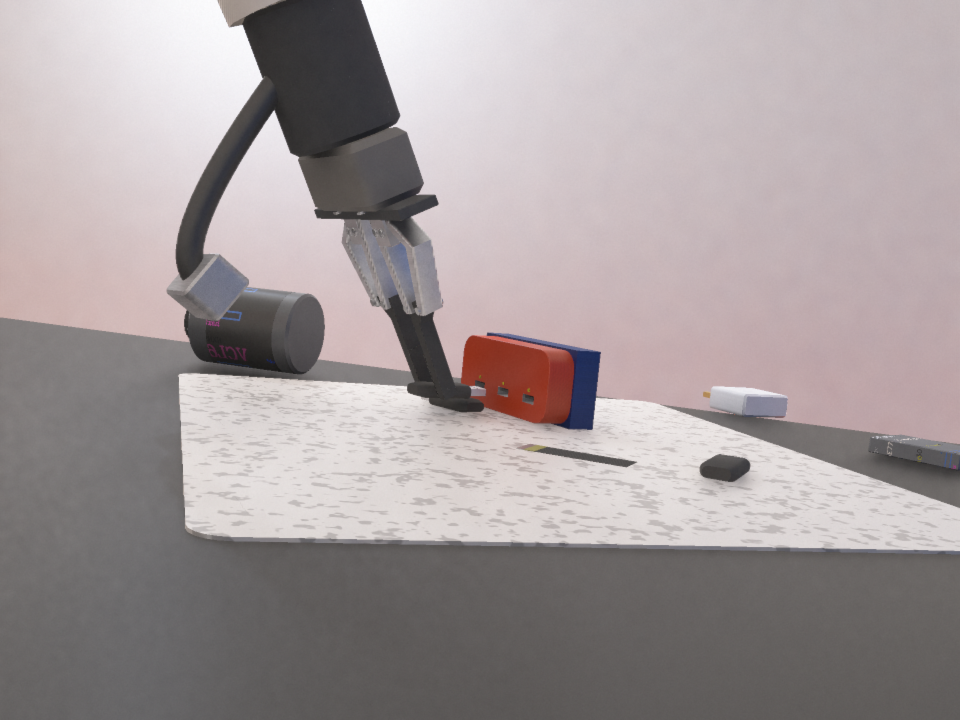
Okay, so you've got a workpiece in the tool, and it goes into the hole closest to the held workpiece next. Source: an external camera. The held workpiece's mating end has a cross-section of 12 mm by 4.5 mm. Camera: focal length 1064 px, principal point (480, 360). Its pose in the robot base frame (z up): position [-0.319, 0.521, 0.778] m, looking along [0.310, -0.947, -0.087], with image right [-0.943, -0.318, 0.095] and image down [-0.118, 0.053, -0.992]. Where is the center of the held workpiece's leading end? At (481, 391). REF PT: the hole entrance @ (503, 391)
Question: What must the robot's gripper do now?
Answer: It's lined up and straight, so slide it straight in.
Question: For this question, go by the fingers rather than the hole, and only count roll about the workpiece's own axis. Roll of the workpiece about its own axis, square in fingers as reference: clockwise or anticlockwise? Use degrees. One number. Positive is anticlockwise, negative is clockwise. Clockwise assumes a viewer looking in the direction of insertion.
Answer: 0
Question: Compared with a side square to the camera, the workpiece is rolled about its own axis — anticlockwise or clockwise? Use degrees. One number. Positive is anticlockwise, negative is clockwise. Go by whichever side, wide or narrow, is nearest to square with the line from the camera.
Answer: -8
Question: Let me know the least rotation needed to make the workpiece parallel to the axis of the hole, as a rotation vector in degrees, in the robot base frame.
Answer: [0, 0, 0]
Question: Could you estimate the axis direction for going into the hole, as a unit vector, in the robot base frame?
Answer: [-0.66, -0.75, 0.00]
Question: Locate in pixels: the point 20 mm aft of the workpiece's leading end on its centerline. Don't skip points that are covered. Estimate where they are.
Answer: (452, 390)
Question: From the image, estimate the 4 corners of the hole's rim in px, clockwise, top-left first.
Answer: (498, 386), (508, 389), (507, 397), (497, 394)
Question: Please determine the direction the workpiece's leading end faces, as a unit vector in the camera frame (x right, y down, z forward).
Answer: [0.86, 0.04, 0.50]
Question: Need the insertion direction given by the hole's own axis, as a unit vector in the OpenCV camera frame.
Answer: [0.86, 0.04, 0.50]
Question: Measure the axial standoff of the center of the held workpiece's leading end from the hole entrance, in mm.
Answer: 15.7
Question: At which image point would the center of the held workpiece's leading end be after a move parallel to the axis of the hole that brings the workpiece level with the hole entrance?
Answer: (503, 391)
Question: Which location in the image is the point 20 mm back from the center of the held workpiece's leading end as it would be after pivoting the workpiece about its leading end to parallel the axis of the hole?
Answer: (452, 390)
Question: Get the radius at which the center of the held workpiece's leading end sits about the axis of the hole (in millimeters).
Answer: 0.0
